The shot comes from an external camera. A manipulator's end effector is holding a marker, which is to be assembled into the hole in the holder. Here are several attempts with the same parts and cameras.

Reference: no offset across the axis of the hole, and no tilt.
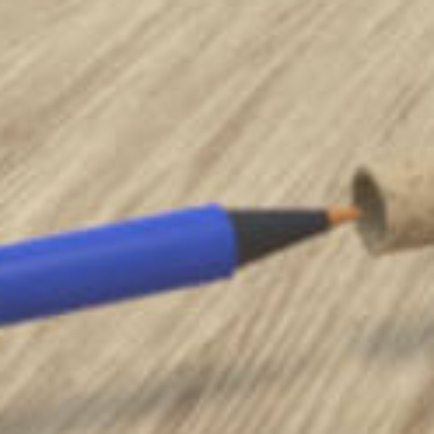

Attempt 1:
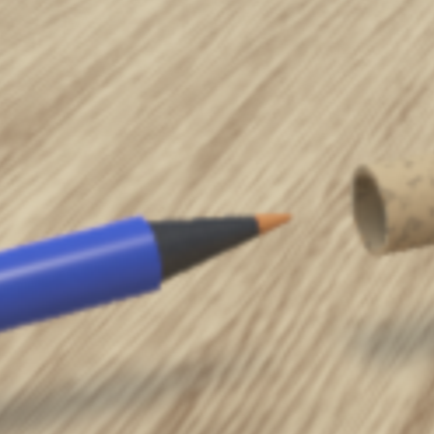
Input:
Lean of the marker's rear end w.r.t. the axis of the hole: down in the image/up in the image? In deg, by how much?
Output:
down, 3°
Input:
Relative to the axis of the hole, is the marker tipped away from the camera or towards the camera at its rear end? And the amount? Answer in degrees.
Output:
away, 5°
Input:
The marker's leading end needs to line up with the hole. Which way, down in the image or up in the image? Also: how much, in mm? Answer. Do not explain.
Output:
down, 2 mm
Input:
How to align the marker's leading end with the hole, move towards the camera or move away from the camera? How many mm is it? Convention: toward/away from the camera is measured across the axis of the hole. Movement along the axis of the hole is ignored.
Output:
towards, 5 mm
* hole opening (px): (369, 211)

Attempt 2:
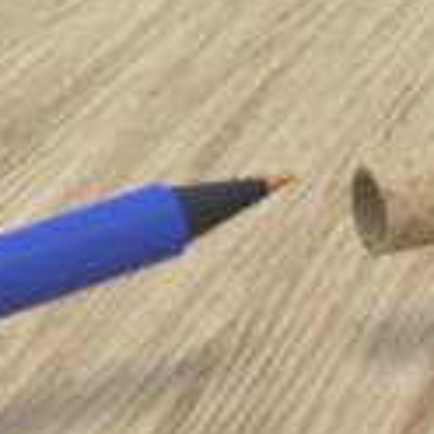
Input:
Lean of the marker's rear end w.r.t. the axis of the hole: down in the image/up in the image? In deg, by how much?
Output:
down, 7°
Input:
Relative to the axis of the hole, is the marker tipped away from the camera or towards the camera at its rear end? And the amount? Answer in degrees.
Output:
towards, 7°
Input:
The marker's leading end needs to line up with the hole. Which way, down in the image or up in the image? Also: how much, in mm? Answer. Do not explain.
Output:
down, 11 mm
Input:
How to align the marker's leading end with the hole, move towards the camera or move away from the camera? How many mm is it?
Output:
towards, 9 mm
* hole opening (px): (369, 211)

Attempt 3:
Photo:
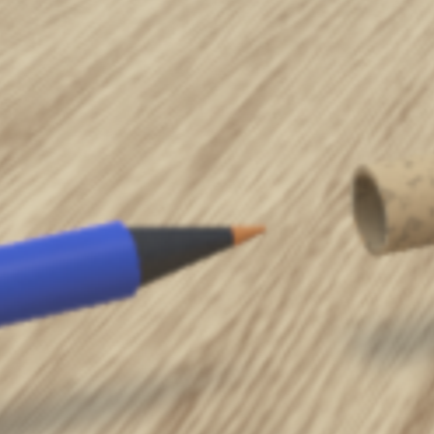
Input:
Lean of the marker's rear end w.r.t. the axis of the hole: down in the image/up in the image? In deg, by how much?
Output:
down, 1°
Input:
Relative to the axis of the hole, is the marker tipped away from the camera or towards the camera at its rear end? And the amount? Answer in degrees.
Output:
towards, 2°
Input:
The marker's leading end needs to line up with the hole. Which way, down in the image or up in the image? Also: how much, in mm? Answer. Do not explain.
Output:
down, 1 mm
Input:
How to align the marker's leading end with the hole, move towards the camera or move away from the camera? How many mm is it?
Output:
towards, 5 mm
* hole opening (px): (369, 211)

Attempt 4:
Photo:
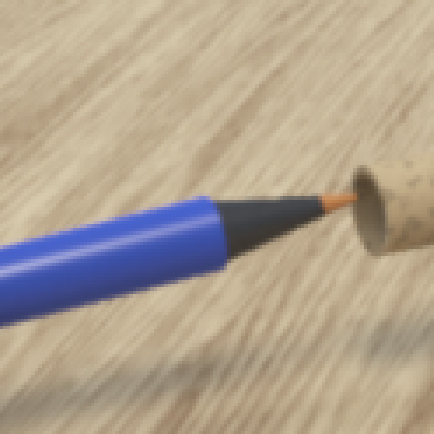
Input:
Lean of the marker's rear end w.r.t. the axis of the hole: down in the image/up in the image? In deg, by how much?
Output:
down, 3°
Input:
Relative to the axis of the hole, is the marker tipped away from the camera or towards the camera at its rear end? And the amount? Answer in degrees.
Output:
away, 6°
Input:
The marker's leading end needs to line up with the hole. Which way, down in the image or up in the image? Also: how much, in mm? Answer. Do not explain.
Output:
down, 4 mm
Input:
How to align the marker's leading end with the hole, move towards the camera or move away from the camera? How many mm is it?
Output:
towards, 4 mm
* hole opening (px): (369, 211)

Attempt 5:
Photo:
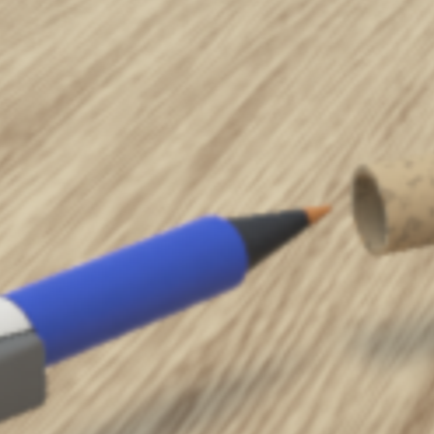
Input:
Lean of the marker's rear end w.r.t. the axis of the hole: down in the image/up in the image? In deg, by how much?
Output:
down, 8°
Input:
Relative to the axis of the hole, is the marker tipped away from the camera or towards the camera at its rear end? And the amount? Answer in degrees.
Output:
towards, 19°
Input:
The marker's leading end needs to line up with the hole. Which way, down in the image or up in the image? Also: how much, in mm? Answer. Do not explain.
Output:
down, 2 mm
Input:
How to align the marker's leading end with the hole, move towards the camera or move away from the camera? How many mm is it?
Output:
towards, 4 mm
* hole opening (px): (369, 211)

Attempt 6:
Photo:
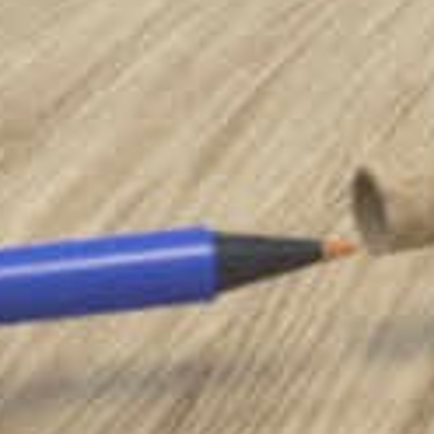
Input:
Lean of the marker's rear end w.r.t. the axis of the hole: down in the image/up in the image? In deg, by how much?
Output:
up, 5°
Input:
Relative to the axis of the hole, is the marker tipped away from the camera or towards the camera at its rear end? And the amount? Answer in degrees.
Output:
away, 15°
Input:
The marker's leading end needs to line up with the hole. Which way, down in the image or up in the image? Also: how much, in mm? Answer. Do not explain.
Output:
up, 7 mm
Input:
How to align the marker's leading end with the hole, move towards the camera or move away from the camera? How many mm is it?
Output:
towards, 3 mm
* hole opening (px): (369, 211)

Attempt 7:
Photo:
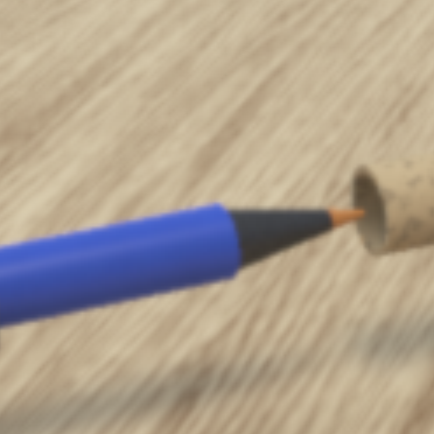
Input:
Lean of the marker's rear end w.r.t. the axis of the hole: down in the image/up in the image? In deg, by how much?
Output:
0°
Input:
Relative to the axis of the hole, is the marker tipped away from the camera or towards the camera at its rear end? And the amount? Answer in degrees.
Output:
0°
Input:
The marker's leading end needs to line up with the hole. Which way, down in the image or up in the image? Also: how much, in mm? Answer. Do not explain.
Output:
0 mm
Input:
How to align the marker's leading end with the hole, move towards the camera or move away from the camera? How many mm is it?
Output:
towards, 2 mm
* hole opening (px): (369, 211)
